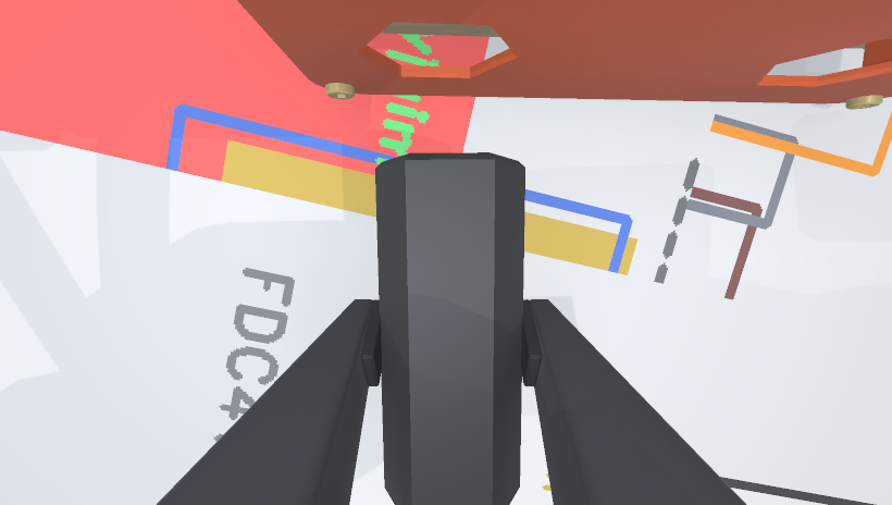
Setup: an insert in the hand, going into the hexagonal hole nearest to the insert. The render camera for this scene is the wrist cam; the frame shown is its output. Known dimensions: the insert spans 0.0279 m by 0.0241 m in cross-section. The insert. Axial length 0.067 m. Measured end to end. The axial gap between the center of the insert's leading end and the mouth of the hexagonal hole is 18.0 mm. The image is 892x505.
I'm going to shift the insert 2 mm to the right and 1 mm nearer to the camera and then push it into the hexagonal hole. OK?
No. That move goes the wrong way. Twist the insert 4.3° clockwise, as seen from its back end. Move the insert 2 mm to the left and 1 mm nearer to the camera. Then push it straight in.
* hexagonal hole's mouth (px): (438, 55)
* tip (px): (450, 161)
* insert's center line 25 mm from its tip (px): (451, 294)
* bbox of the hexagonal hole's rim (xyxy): [360, 22, 514, 78]
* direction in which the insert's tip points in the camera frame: [-0.01, -0.99, -0.13]
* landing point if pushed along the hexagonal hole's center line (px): (450, 57)
